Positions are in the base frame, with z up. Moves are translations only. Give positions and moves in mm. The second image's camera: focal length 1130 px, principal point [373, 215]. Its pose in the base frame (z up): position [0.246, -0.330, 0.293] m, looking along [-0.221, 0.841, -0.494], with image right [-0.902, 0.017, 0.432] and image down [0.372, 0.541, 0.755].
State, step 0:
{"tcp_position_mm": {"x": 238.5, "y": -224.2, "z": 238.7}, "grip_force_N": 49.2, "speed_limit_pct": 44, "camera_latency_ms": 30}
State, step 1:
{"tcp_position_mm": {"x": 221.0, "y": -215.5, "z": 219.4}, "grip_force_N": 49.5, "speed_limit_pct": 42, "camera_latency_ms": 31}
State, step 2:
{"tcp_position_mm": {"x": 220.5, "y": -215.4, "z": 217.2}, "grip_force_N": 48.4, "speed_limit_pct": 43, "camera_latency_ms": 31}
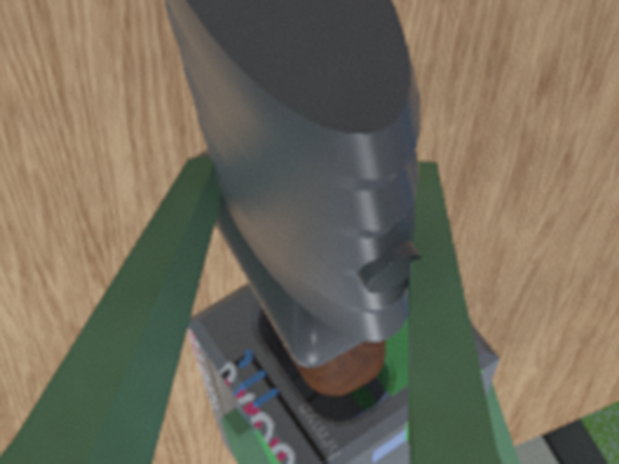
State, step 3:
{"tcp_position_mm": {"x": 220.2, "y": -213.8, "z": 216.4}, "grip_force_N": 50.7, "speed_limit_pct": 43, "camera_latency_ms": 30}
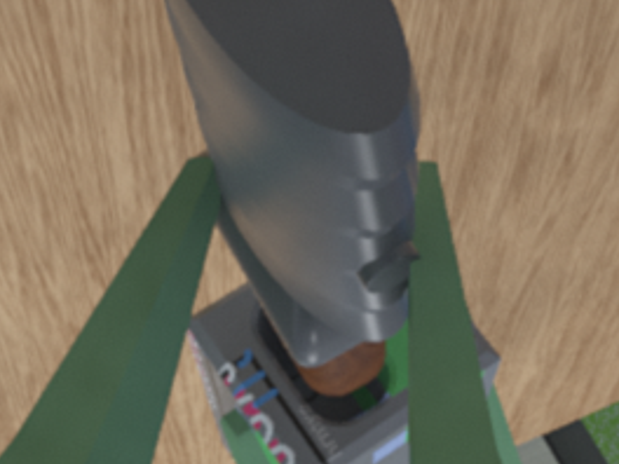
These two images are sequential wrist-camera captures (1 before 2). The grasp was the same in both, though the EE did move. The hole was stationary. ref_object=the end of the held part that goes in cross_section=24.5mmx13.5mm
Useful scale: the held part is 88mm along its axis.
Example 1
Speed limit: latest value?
43%
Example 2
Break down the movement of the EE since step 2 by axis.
{"x": -0.3, "y": 1.6, "z": -0.8}
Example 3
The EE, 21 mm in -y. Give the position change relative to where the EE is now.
{"x": 0.0, "y": -21.0, "z": 0.0}
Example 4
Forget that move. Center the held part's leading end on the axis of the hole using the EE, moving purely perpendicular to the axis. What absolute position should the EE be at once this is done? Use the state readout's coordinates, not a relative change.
{"x": 220.2, "y": -213.7, "z": 216.9}
